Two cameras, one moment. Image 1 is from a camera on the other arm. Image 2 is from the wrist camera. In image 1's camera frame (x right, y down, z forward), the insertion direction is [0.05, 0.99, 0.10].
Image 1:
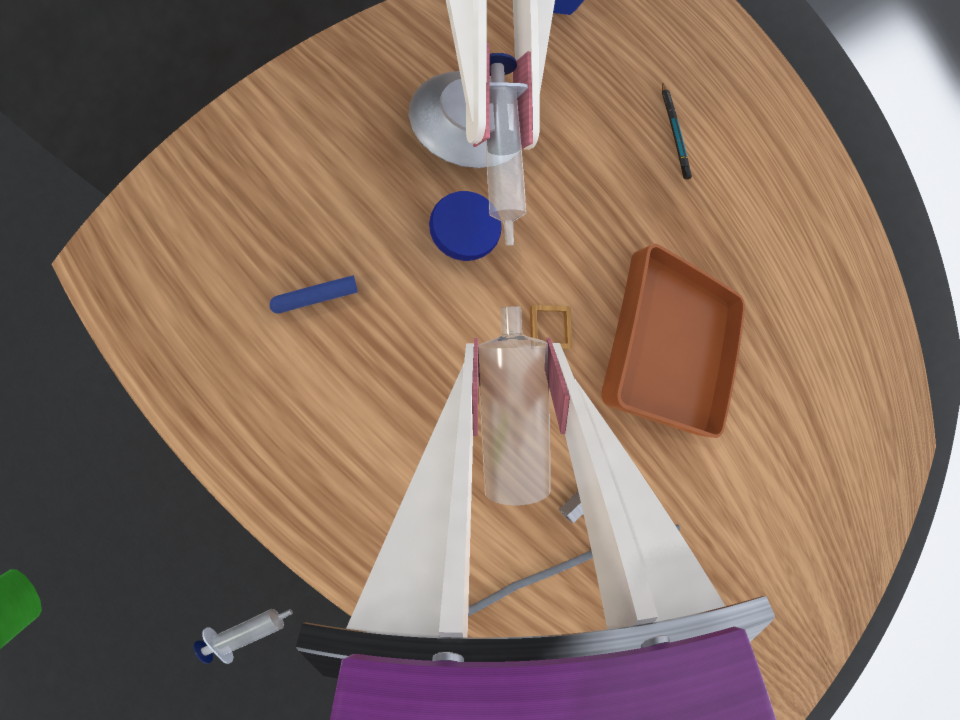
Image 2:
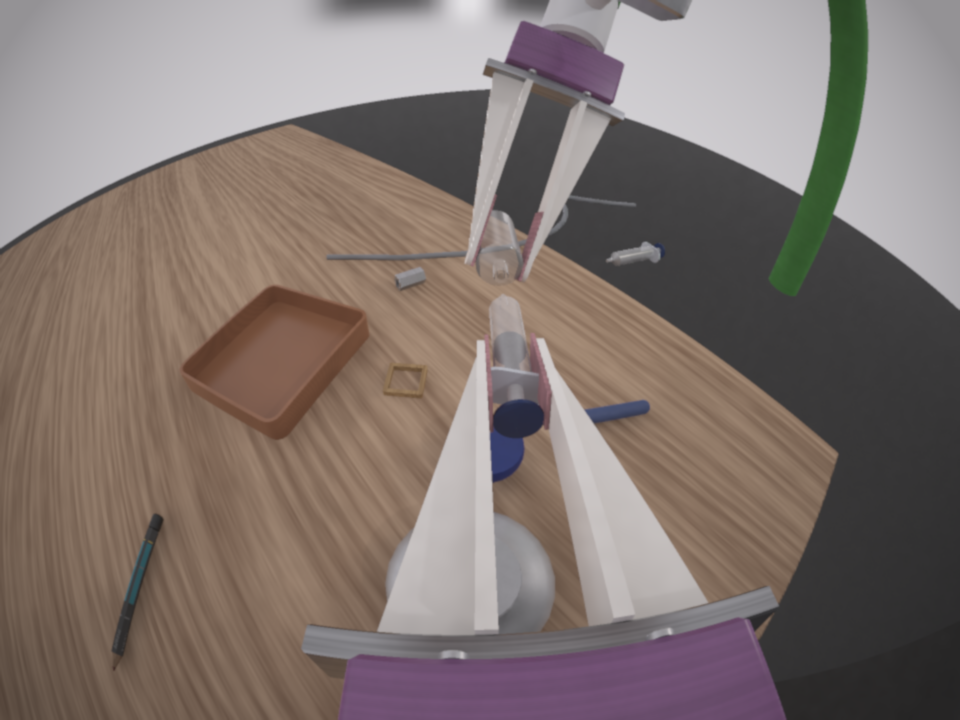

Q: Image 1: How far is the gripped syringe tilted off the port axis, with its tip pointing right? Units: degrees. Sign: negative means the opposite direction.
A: 0
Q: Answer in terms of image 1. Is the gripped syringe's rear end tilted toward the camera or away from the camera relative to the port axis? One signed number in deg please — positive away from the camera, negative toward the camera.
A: -1
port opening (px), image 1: (510, 306)
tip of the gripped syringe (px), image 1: (509, 245)
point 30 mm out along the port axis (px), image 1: (506, 228)
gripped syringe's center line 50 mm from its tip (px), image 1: (501, 125)
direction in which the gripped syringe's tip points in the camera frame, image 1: [0.05, 0.99, 0.11]
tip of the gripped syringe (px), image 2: (502, 296)
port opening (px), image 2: (501, 276)
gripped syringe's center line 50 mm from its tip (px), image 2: (511, 361)
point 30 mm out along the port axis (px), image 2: (505, 305)
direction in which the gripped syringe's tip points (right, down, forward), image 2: [-0.01, -0.61, 0.79]
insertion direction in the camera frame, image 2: [-0.01, -0.62, 0.78]
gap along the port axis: 0.0234 m
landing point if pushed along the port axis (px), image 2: (499, 274)
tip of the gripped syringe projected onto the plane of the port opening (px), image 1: (513, 306)
